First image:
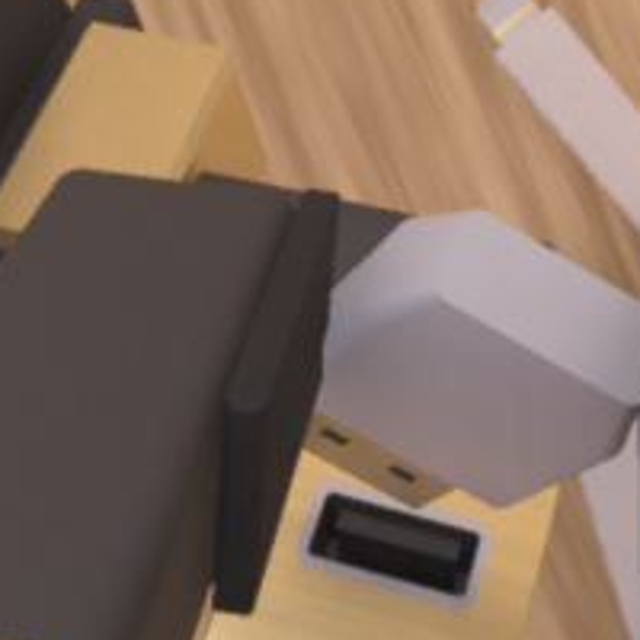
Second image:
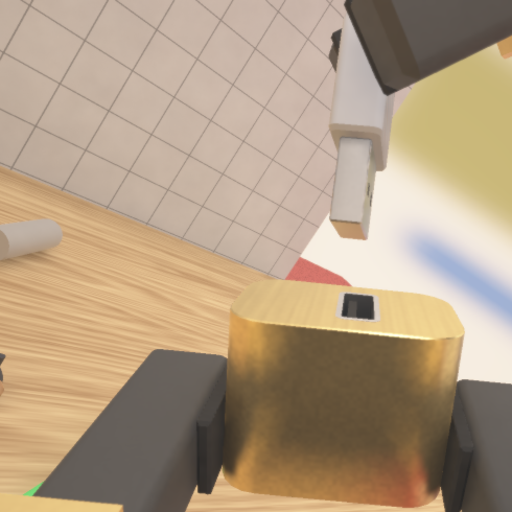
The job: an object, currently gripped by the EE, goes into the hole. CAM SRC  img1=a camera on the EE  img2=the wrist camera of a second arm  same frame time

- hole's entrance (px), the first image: (394,543)
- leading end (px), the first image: (356,443)
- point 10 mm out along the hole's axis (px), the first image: (395,501)
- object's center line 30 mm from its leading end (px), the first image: (524,327)
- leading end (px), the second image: (349,231)
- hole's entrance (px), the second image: (358,305)
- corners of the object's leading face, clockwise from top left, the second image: (328,220), (361,224), (367,240), (339,237)
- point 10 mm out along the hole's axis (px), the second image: (365,243)
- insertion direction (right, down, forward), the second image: [-0.10, 0.97, 0.22]
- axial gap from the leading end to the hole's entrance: 12.3 mm
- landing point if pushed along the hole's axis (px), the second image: (341,311)
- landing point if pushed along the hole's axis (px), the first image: (358,498)

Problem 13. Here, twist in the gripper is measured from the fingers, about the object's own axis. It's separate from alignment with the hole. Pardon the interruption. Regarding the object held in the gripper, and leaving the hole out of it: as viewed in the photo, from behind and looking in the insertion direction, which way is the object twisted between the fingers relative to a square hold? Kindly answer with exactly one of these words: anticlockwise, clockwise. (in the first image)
clockwise

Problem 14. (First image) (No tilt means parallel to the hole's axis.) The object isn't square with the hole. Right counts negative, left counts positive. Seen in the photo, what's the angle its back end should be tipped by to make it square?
19°

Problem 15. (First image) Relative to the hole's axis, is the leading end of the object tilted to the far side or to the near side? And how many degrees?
far side, 8°

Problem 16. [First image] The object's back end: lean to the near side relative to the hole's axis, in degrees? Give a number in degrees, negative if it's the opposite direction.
8

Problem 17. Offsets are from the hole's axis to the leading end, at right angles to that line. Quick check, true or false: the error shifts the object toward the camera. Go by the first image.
False

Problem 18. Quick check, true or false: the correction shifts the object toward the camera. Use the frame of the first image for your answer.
True

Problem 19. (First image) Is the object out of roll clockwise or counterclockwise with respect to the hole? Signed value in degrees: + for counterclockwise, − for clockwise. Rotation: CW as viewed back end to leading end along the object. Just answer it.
-7

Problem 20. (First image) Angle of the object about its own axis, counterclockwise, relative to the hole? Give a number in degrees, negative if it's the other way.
-7

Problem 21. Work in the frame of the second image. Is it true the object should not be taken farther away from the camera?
No

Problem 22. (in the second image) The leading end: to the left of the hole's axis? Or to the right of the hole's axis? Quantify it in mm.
left, 2.5 mm

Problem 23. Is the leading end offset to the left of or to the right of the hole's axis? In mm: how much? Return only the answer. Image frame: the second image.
left, 2.5 mm
